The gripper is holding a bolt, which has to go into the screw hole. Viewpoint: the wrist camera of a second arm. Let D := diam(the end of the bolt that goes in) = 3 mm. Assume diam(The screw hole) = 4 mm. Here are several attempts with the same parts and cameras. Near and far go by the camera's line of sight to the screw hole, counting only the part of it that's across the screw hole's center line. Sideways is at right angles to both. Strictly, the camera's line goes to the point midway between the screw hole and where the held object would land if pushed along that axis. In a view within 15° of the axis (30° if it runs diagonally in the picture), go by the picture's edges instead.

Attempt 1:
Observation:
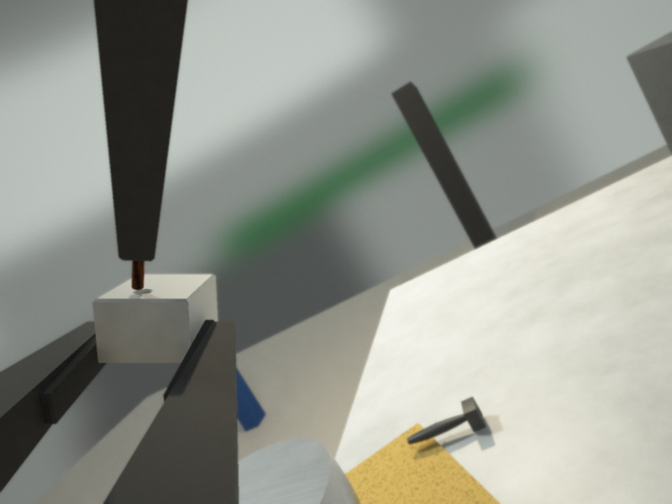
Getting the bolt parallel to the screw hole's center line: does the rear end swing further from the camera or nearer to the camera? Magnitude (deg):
Further, 19 degrees
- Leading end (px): (137, 287)

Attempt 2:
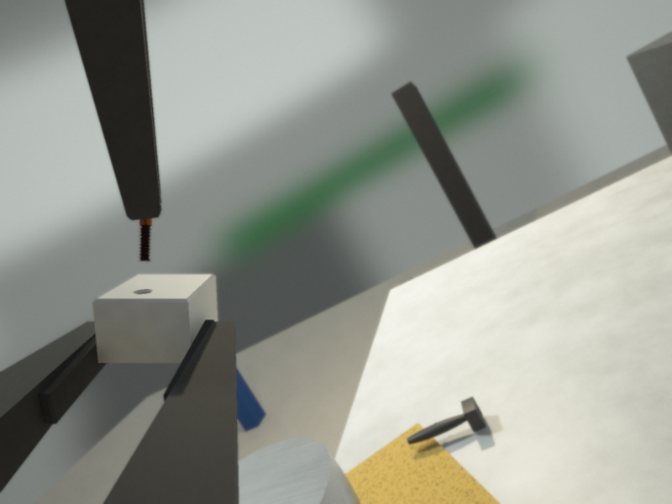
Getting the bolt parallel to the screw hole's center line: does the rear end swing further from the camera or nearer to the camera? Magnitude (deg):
Nearer, 10 degrees
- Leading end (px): (144, 261)

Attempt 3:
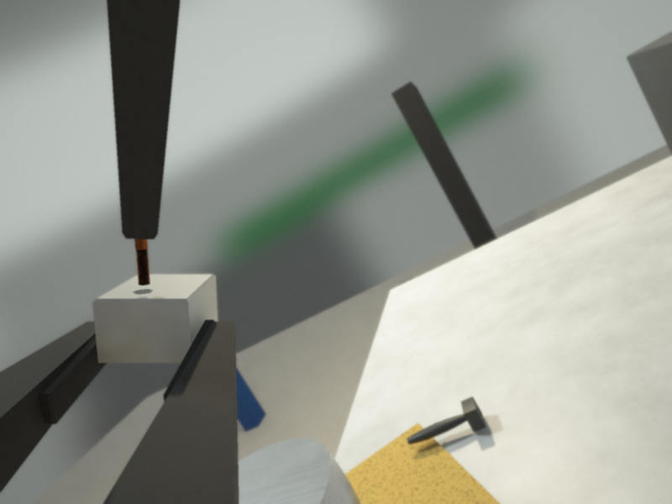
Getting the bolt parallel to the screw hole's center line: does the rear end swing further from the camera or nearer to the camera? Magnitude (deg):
0 degrees
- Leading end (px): (144, 284)
